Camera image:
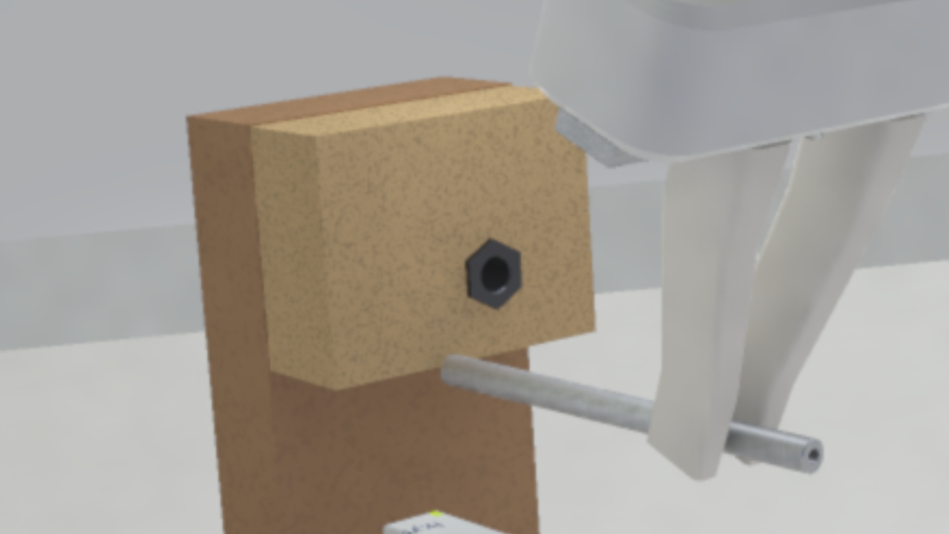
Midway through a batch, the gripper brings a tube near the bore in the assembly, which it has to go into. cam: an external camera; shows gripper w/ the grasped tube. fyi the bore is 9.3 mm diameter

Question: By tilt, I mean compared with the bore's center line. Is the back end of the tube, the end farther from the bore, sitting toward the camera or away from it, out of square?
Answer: Away from it
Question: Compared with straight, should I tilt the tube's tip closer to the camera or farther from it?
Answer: Farther from the camera.
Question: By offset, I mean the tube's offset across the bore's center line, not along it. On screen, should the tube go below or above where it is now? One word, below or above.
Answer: above
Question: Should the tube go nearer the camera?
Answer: No
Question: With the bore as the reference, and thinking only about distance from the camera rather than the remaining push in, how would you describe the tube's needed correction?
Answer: Further from the camera
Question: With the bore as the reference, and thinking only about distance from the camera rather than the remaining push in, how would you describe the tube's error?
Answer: Closer to the camera than the target
